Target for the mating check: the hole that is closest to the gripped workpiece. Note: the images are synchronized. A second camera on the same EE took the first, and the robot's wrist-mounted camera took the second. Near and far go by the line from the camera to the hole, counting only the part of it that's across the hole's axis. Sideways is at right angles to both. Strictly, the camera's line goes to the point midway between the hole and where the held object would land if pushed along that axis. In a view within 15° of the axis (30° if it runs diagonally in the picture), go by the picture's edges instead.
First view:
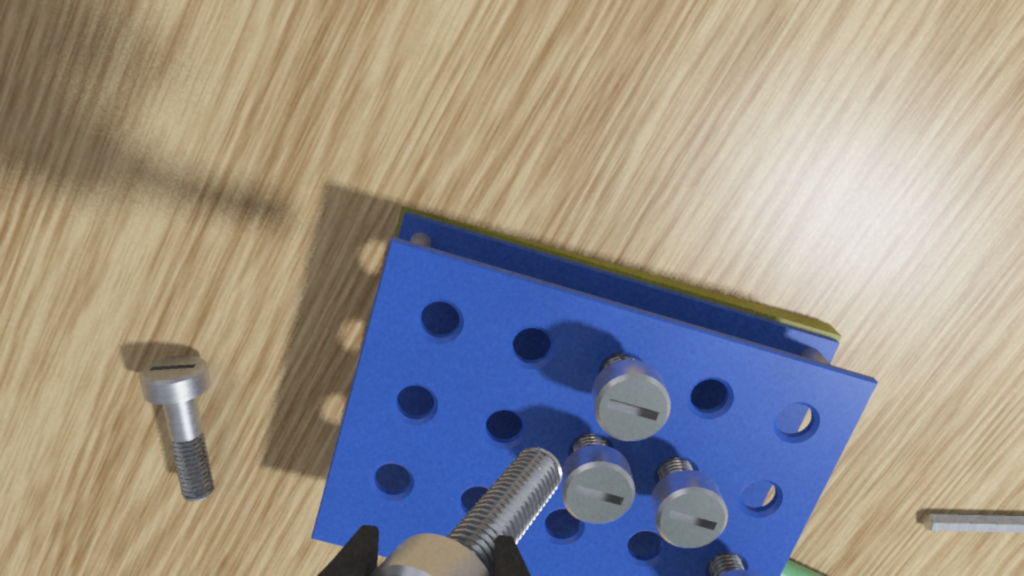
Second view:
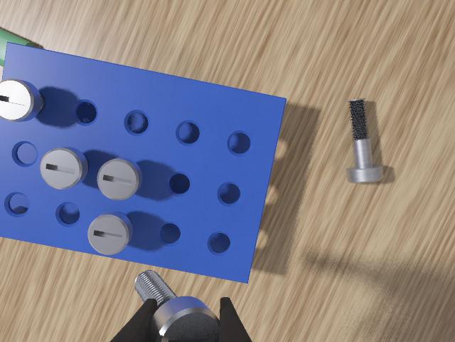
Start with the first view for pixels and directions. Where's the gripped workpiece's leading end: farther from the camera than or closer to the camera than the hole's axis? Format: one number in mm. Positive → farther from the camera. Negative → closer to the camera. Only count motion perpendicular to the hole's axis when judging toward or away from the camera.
-1.1
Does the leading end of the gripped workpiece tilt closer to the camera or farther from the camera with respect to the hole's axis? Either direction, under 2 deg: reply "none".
Farther
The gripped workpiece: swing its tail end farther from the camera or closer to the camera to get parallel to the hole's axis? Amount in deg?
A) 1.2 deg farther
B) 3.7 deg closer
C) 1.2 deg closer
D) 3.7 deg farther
D
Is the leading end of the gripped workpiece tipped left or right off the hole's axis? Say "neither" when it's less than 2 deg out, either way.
Right
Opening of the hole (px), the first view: [531, 347]
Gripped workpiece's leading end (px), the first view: [539, 469]
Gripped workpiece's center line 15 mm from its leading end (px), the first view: [499, 518]
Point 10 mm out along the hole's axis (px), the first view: [533, 367]
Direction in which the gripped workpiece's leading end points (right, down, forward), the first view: [0.40, -0.27, 0.88]
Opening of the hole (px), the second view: [169, 234]
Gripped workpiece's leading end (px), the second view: [147, 282]
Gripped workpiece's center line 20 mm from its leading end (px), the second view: [166, 309]
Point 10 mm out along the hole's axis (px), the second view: [166, 240]
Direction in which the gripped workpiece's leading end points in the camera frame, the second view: [-0.41, -0.09, 0.91]
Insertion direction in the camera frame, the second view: [-0.01, -0.10, 0.99]
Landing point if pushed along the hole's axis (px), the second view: [170, 236]
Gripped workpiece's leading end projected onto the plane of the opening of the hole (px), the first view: [532, 343]
